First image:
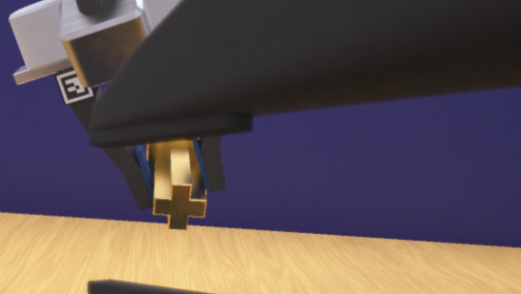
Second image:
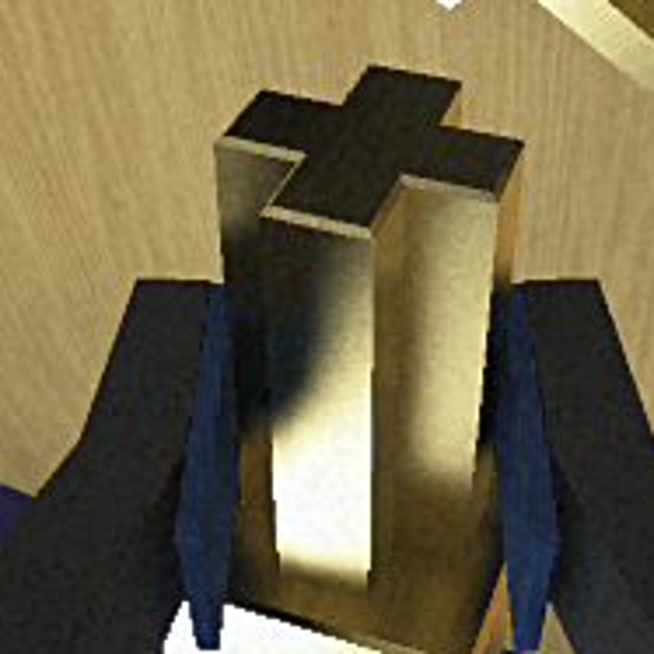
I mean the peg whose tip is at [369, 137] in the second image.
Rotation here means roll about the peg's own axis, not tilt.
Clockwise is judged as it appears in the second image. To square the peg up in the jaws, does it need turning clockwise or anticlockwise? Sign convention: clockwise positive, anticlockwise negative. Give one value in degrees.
-20
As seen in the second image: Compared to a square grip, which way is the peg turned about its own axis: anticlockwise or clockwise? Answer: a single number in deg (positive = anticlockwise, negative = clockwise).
-20
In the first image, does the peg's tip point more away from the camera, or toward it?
toward
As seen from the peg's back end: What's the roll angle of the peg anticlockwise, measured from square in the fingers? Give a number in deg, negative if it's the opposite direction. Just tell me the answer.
20
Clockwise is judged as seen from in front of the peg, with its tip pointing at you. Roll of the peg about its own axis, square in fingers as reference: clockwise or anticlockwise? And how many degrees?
clockwise, 20°
